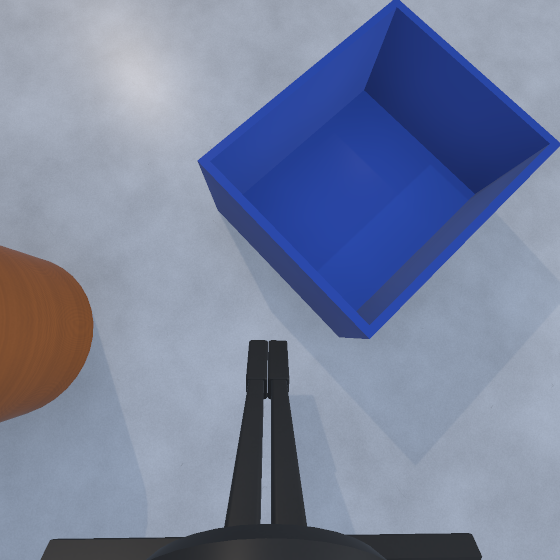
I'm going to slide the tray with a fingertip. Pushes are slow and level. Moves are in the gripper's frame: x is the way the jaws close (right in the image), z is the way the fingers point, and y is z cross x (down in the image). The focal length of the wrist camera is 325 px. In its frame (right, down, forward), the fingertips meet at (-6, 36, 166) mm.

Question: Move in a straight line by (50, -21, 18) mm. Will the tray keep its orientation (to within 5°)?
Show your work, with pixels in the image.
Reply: The push goes from (268, 350) to (363, 297).
In the image, it goes mostly right.
The center of mass is at (361, 187).
The push's line passes below the center of mass.
Pushing right, below the center of mass, turns it counterclockwise.
Answer: No

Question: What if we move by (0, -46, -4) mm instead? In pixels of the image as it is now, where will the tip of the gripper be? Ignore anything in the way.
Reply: (269, 276)

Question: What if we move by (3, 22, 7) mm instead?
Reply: (273, 370)
